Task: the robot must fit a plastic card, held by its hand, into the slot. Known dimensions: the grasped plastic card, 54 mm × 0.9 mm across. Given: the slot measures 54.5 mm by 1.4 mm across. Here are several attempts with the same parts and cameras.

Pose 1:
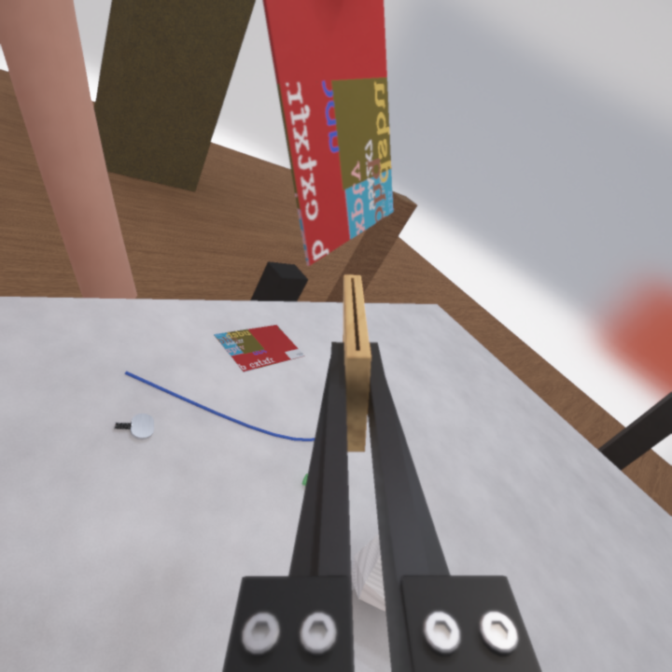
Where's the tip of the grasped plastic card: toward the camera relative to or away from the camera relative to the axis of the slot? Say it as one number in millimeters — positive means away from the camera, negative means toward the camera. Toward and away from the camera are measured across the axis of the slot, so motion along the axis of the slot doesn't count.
-0.1
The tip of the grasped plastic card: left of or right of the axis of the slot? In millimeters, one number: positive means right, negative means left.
-0.1
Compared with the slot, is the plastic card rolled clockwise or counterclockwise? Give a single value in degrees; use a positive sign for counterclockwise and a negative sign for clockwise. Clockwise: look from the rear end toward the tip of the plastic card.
-32
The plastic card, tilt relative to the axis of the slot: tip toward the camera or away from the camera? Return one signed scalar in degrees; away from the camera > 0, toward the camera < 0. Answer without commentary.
0
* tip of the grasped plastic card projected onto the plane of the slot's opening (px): (354, 308)

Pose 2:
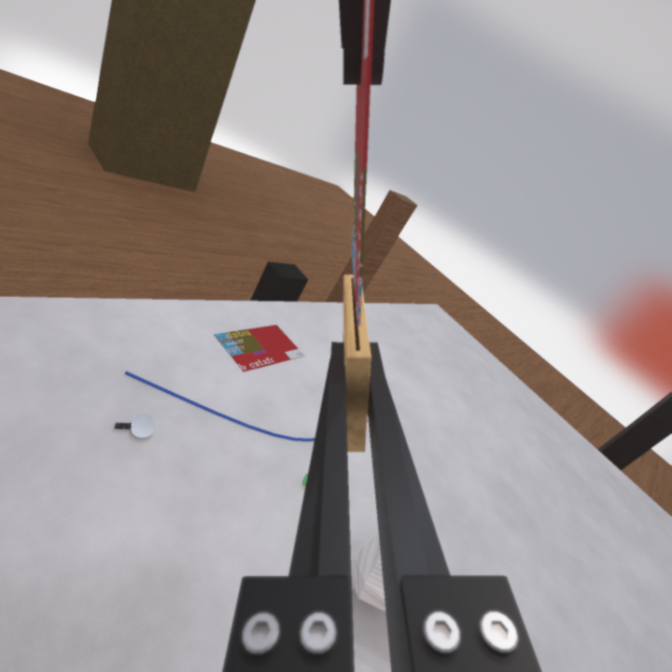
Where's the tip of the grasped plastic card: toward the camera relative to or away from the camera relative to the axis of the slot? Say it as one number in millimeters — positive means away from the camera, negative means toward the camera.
0.0
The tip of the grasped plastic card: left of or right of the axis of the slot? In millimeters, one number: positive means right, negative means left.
0.0
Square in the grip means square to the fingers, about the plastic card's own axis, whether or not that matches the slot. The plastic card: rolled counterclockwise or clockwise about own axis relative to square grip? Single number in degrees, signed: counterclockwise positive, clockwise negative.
0
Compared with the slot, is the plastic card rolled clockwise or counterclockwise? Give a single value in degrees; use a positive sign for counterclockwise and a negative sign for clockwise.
0
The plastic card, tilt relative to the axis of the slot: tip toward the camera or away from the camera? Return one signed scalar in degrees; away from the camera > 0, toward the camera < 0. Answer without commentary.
0
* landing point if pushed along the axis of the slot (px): (354, 308)

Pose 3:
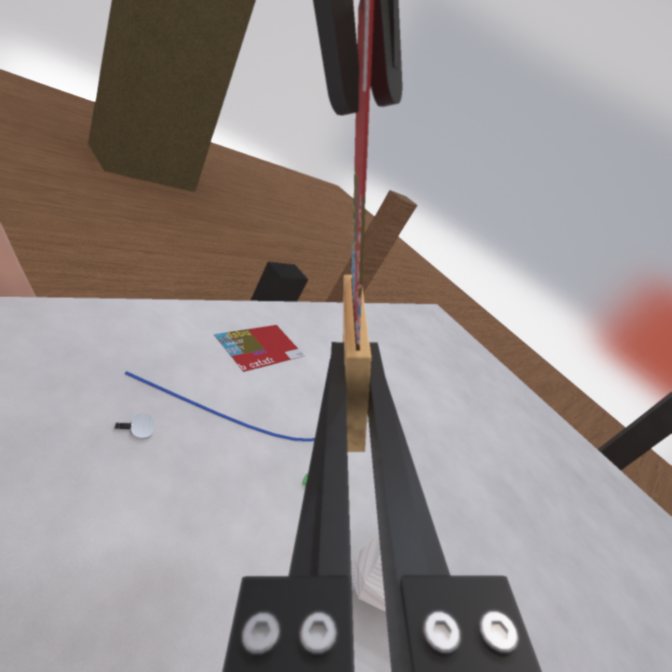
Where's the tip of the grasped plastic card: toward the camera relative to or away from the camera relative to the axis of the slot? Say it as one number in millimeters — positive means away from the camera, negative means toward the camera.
0.1
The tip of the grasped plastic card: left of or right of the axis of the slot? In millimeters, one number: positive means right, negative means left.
0.0
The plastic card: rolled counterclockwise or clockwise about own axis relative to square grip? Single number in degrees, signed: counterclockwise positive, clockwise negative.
26
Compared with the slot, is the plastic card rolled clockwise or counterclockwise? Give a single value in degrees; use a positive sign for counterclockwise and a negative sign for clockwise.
0
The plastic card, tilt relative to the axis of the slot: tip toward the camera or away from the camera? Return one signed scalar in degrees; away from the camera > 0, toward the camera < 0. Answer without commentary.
0
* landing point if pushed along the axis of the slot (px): (354, 307)

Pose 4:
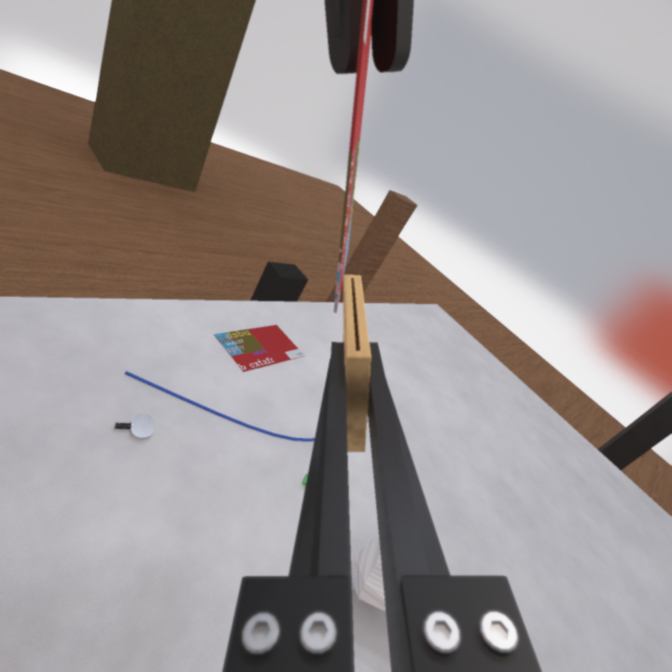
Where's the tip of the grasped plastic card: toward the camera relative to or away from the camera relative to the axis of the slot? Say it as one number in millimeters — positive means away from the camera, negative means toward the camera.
1.8
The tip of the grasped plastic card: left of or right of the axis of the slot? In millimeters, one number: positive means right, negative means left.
-4.7
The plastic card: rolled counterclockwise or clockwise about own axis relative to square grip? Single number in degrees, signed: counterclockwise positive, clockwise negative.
-32
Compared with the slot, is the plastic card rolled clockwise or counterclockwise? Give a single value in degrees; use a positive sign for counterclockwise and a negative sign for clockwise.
-5
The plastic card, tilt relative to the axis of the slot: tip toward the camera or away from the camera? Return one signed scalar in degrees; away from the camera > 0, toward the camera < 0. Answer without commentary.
0
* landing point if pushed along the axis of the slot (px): (341, 305)

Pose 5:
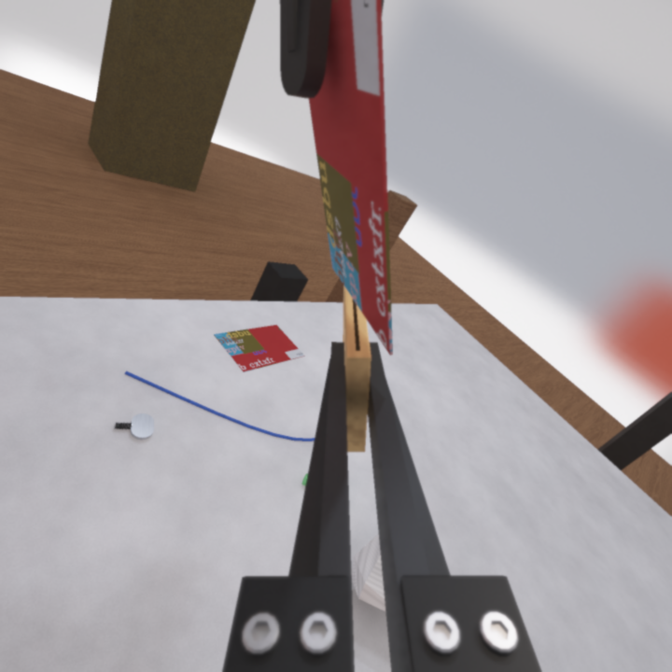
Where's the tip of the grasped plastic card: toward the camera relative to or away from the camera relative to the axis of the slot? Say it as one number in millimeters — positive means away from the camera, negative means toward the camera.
-7.5
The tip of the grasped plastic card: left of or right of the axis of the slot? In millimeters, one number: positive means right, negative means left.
1.1
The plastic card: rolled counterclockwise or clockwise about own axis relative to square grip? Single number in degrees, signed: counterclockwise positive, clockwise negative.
-15
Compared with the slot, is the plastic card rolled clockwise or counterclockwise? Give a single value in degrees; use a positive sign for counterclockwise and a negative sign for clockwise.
18
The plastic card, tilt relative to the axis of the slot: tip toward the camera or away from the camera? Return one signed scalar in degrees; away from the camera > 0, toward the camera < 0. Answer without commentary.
9
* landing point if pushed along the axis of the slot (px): (357, 318)

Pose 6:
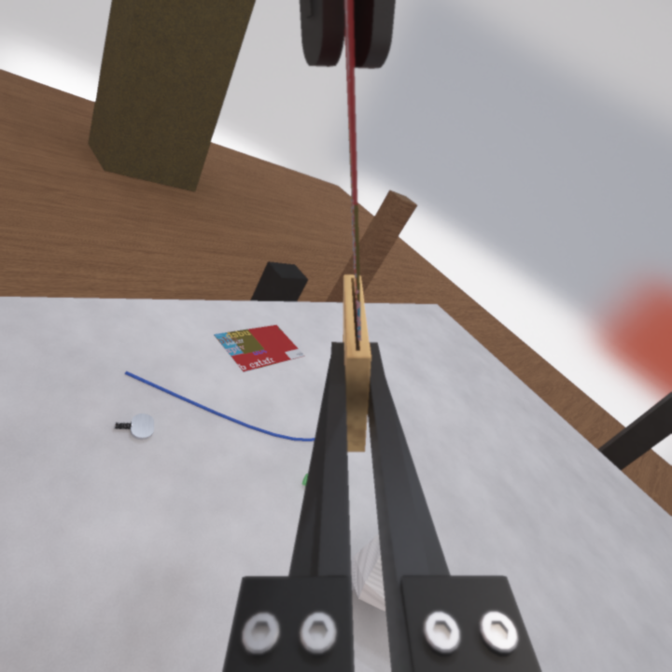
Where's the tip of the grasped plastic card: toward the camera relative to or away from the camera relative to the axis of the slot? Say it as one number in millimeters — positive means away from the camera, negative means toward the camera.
-4.7
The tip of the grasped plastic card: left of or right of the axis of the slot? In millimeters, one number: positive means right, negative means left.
0.2
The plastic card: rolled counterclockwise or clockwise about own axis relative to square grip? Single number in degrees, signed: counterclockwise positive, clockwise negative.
-23
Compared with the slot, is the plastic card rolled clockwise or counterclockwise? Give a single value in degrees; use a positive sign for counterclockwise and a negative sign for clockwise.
0
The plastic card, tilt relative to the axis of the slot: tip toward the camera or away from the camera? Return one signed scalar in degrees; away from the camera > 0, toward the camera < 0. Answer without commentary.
17
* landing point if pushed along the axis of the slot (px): (355, 314)

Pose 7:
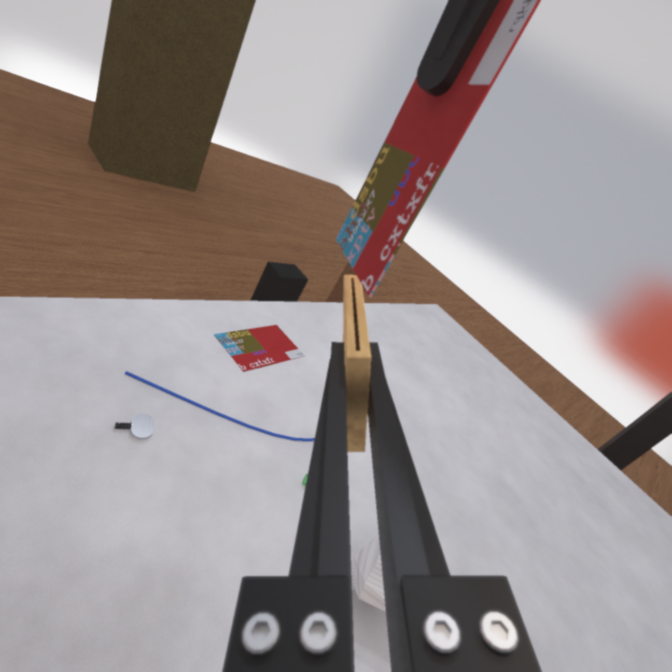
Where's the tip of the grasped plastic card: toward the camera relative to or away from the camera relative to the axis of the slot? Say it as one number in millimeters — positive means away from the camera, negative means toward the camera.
13.9
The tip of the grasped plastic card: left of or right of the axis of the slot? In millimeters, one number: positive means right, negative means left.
-2.0
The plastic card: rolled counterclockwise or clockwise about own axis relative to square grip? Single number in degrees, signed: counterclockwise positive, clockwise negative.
-24
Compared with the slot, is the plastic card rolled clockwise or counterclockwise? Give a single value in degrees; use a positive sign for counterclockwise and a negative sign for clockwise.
12
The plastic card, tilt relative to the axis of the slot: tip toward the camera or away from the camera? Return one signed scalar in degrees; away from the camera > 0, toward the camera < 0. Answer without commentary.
-5
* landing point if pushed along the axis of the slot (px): (349, 291)

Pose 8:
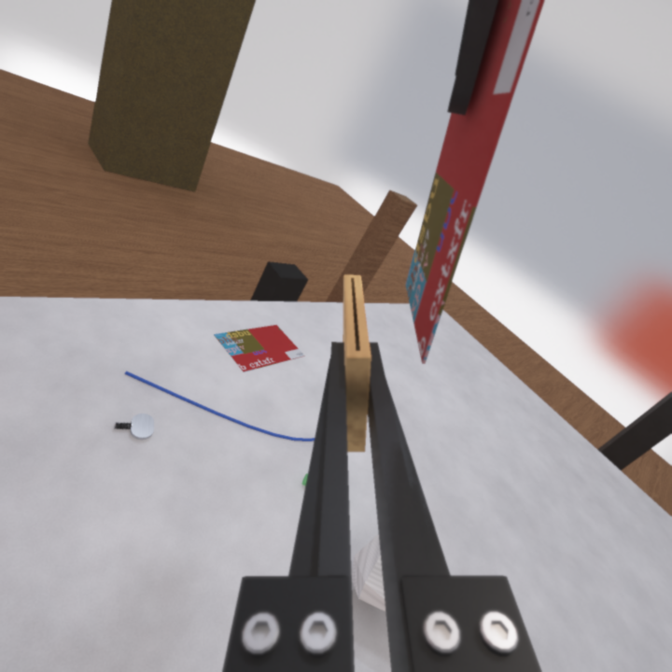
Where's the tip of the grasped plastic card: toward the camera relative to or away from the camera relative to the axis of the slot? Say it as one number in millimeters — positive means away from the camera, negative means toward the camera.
-8.0
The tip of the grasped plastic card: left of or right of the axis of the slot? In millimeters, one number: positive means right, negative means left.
20.3
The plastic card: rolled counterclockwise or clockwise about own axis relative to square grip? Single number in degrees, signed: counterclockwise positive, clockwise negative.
12
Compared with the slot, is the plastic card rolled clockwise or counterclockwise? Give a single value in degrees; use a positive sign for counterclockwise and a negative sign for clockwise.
-4
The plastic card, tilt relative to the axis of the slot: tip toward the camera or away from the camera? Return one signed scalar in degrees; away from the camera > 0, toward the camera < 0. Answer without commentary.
-2
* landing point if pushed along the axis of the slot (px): (412, 323)
